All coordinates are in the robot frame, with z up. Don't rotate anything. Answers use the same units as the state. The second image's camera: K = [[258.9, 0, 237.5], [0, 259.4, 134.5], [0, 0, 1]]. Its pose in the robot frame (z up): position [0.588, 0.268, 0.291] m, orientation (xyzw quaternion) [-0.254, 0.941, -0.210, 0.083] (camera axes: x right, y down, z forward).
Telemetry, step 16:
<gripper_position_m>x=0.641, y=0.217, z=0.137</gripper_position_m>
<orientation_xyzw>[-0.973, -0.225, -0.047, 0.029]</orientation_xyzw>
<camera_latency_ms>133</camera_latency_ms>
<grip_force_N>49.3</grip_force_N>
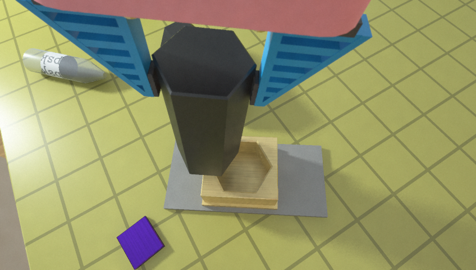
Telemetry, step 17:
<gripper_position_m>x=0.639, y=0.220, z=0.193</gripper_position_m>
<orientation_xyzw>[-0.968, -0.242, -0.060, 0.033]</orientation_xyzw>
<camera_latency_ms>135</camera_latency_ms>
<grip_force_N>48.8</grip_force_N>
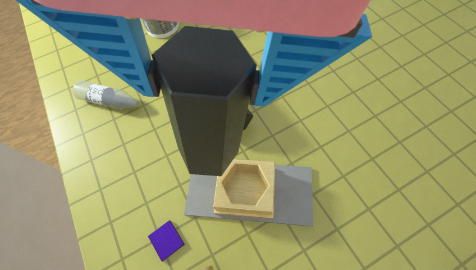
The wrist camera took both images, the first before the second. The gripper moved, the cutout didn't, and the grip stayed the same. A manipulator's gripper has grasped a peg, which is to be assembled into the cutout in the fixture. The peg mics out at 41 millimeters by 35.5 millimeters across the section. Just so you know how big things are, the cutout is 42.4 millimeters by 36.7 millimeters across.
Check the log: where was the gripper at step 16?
x=0.641, y=0.217, z=0.137
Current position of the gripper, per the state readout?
x=0.639, y=0.220, z=0.193
